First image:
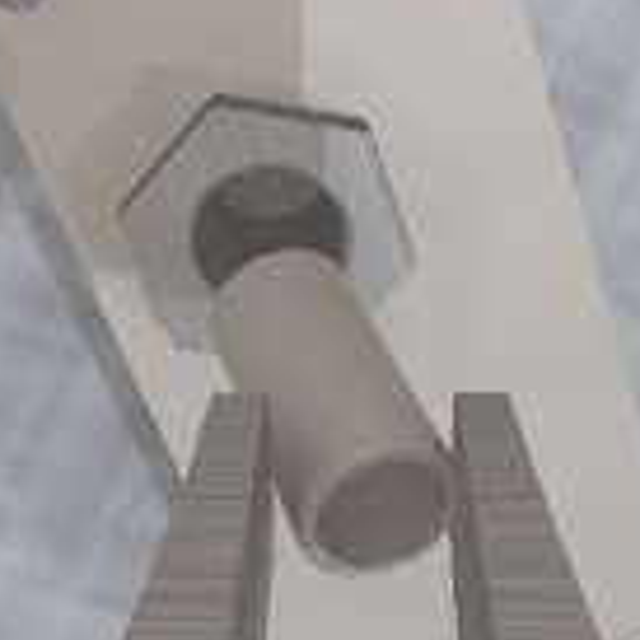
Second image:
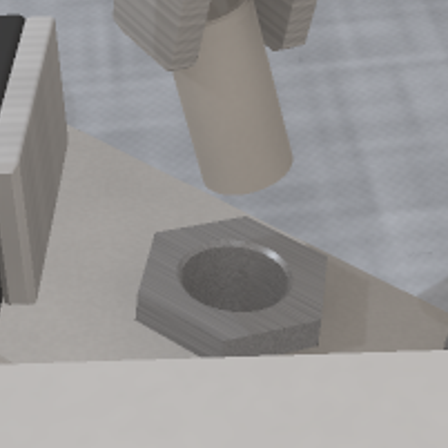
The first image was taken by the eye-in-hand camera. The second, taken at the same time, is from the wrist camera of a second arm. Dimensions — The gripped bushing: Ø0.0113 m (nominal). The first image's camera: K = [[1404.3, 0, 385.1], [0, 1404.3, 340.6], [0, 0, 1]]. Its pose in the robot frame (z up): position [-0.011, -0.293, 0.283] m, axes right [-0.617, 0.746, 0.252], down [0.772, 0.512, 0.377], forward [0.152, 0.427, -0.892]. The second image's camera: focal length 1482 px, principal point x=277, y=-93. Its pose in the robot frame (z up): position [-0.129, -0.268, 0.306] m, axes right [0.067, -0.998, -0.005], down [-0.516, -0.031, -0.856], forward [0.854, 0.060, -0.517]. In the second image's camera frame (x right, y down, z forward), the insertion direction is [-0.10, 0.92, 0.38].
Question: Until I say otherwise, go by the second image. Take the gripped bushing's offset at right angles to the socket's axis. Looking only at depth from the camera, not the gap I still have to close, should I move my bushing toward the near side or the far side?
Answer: Toward the far side.
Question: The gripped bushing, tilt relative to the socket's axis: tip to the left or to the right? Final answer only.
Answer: Right
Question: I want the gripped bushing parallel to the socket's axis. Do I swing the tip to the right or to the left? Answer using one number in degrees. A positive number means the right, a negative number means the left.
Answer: -18.3
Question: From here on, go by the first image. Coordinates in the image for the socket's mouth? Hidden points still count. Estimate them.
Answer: x=269, y=244
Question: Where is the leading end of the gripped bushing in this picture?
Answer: x=282, y=313
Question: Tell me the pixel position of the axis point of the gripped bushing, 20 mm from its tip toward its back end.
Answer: x=367, y=484
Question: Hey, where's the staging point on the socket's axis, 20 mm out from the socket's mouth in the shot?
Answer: x=269, y=347
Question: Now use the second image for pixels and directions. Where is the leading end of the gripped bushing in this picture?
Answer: x=247, y=167
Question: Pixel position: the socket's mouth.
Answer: x=235, y=274
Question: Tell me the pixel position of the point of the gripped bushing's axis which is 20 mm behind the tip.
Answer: x=209, y=24
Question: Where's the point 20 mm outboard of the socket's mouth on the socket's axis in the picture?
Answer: x=250, y=138
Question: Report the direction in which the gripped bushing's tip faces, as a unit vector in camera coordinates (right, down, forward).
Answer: [0.22, 0.90, 0.38]
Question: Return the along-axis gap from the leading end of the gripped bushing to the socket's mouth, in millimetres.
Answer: 17 mm
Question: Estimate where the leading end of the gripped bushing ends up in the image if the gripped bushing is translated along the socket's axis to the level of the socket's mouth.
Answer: x=234, y=282
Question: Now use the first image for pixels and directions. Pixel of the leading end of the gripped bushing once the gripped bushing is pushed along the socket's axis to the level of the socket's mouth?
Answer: x=280, y=230
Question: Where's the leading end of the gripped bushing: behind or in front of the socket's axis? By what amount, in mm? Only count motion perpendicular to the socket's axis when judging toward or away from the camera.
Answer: In front, 1 mm
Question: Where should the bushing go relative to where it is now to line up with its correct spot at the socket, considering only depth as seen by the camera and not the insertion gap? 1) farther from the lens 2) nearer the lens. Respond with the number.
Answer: 1
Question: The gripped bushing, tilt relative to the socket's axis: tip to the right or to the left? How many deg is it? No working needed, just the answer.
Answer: Left, 15.2 degrees
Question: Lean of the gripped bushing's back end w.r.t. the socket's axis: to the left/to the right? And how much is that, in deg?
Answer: Right, 15.2 degrees
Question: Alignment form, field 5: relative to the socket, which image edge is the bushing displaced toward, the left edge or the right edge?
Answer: Right edge
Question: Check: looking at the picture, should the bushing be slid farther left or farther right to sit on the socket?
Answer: Farther left
